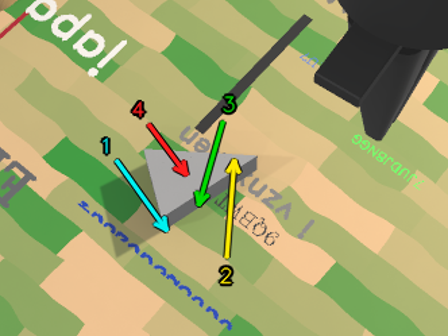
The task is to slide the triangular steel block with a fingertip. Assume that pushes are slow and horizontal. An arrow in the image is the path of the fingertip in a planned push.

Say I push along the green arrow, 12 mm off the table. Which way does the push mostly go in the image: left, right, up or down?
down

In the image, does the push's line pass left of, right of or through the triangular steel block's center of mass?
Right of it

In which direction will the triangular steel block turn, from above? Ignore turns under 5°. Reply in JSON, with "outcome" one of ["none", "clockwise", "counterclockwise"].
{"outcome": "clockwise"}
